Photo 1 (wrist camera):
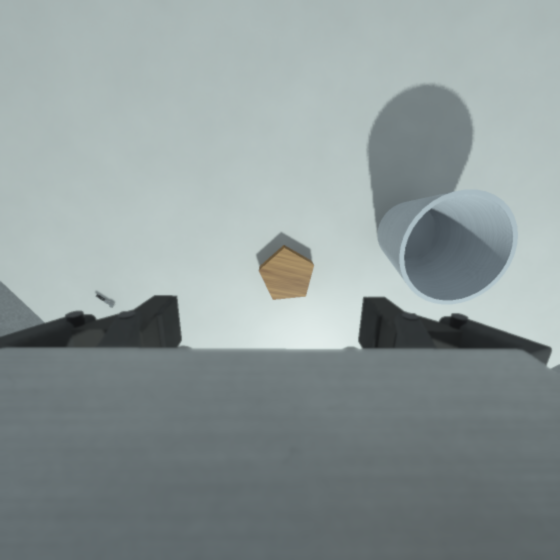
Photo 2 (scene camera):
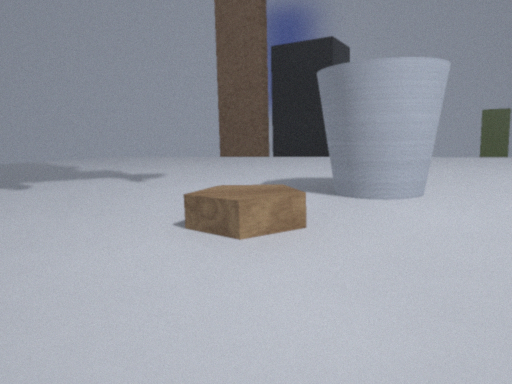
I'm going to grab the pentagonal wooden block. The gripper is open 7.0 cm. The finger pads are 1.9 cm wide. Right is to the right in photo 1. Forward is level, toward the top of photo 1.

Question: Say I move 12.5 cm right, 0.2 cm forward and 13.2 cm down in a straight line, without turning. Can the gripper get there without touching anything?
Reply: No
